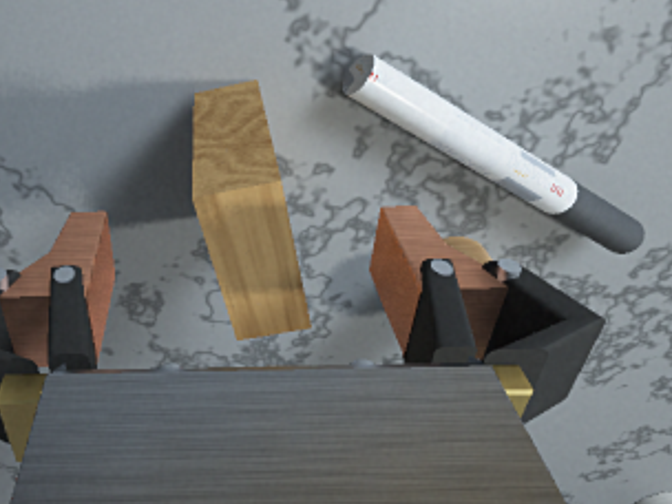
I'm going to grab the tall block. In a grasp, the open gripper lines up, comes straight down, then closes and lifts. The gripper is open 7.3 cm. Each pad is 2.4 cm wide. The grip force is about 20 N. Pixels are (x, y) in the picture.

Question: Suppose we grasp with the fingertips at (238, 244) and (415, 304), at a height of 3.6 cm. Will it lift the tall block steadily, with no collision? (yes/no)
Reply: no
